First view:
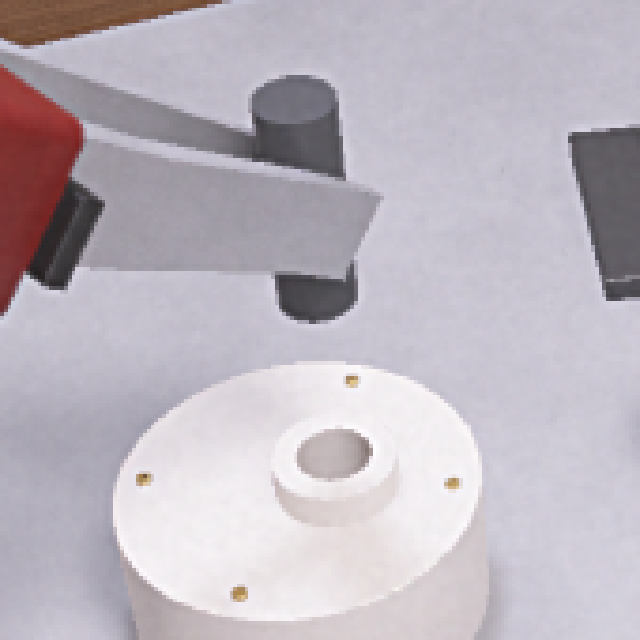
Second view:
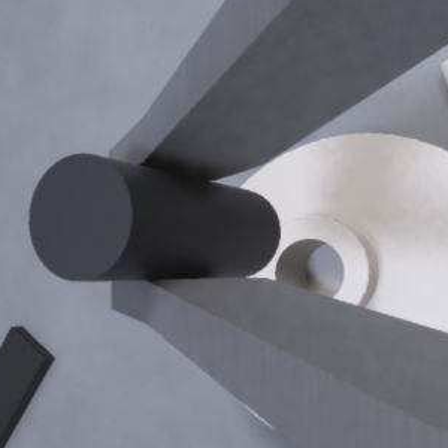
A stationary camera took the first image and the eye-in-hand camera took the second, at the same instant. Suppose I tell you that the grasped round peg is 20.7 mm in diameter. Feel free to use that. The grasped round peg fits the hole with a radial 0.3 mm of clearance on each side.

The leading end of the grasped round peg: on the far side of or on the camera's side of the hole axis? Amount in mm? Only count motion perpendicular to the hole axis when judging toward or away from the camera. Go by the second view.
4.3 mm to the camera's side
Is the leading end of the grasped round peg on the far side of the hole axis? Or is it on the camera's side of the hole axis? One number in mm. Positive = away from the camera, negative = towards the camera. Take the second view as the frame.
-4.3
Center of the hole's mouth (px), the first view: [334, 454]
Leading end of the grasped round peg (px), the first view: [317, 296]
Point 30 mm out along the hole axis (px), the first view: [324, 375]
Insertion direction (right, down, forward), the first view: [-0.04, 0.78, 0.62]
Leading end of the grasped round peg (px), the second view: [236, 233]
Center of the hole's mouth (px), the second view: [308, 272]
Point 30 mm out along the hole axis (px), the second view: [273, 272]
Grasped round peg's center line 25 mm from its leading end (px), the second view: [185, 228]
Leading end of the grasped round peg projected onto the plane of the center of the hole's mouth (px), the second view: [324, 243]
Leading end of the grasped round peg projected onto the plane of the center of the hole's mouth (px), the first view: [340, 479]
